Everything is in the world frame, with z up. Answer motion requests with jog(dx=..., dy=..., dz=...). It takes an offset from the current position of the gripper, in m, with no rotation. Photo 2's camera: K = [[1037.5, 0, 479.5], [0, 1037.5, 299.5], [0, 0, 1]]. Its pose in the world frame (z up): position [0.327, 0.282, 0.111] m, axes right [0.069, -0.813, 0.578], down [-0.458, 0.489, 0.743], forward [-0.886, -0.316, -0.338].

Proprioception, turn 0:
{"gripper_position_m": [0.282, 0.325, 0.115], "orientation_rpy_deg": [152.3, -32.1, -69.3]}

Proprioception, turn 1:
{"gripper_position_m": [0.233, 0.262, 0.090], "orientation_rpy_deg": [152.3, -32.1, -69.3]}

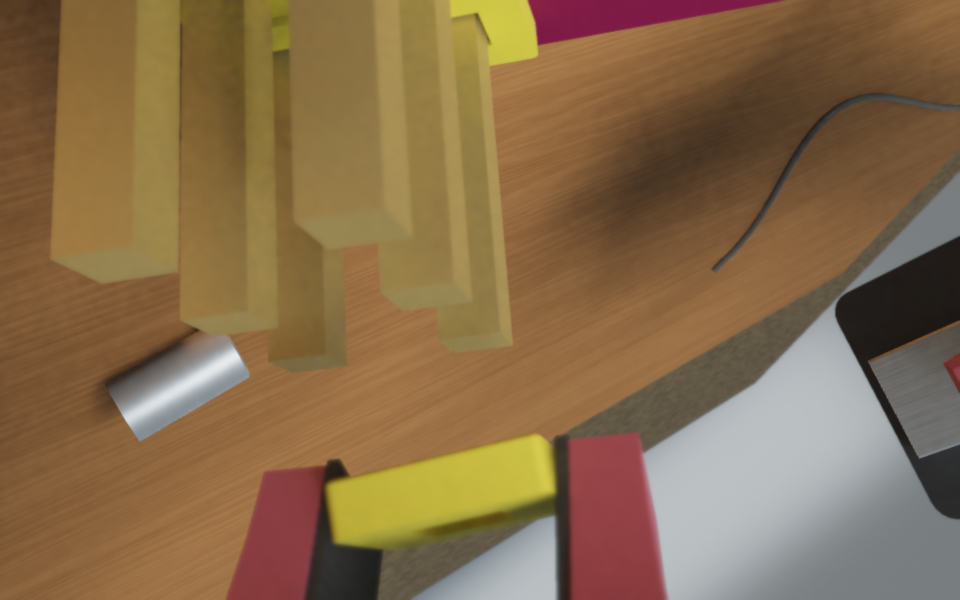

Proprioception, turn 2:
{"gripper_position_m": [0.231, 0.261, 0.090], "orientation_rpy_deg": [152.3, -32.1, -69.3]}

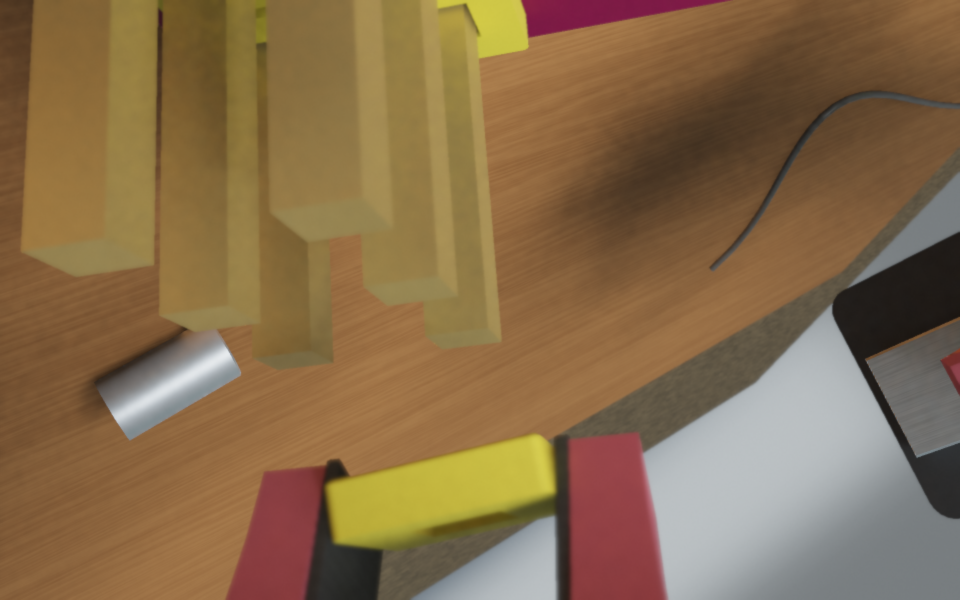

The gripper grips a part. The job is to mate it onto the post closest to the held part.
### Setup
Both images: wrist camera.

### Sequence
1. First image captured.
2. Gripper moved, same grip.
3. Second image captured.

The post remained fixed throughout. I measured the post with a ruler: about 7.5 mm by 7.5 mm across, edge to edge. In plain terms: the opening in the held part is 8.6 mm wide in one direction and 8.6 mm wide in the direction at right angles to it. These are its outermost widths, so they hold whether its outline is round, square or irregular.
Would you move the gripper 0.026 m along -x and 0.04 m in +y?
jog(dx=-0.026, dy=0.040, dz=0.000)
